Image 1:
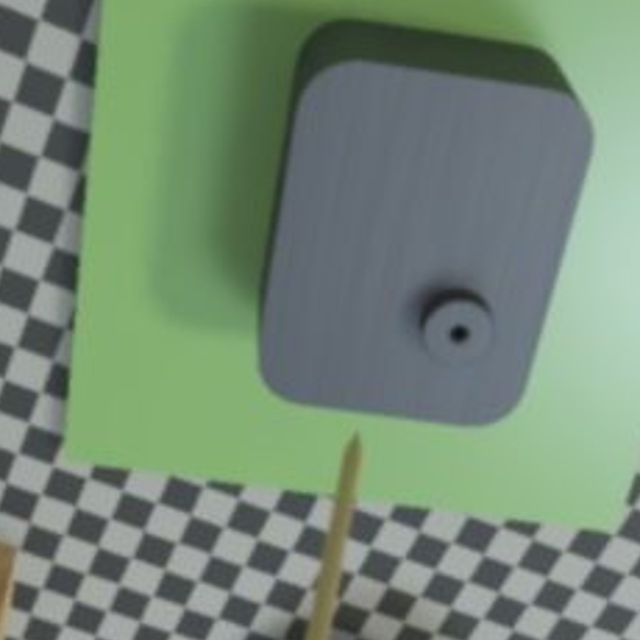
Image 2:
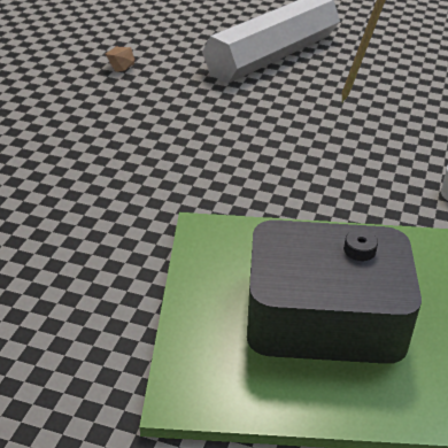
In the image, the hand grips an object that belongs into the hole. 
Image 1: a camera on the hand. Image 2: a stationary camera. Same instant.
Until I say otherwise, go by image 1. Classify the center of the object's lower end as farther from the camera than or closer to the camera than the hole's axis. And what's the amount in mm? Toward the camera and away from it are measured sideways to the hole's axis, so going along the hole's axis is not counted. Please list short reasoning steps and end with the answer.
Image 1: tip at (357, 433), hole at (458, 334)
Image 2: tip at (342, 102), hole at (361, 239)
Let g be the gap along the axis, d the offset away from image 1's camera, and s the offset to the right in image 1
s ≈ -18.1 mm
In image 1 it looks 9.2 mm out along the axis: 0.45 g + 0.89 d + 0.06 s = 9.2
In image 2 it looks 42.0 mm out along the axis: 0.77 g + 0.34 d + 0.54 s = 42.0
Solving: g = 80.0 mm, d = -28.9 mm
So: Closer, 28.9 mm
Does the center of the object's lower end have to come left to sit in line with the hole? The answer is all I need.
No
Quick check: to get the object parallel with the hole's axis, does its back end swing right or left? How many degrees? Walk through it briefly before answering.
Tip at (357, 433)
30 mm back along its center line: (327, 586)
If it were straight, that would be at (370, 560)
The difference has a component of 48.2 px left
At about 8.52 px/mm, that's 48.2 / 8.52 = 5.7 mm
Its back end leans asin(5.7 / 30) = 11° that way, so its tip points right
So: Right, 11 deg
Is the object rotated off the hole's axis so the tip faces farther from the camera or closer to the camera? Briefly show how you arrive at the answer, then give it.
Tip at (357, 433)
30 mm back along its center line: (327, 586)
If it were straight, that would be at (370, 560)
The difference has a component of 21.7 px farther from the camera
At about 6.99 px/mm, that's 21.7 / 6.99 = 3.1 mm
Its back end leans asin(3.1 / 30) = 6° that way, so its tip points closer to the camera
So: Closer
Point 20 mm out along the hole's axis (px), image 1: (471, 384)
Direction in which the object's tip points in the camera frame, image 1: [0.18, -0.66, 0.73]
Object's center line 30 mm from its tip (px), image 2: (372, 22)
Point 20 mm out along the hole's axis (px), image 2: (369, 201)
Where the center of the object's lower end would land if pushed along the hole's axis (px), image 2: (315, 281)
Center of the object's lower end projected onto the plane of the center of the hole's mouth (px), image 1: (335, 213)
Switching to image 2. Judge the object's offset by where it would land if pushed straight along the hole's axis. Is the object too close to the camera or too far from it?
Too close
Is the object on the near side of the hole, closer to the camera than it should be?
Yes
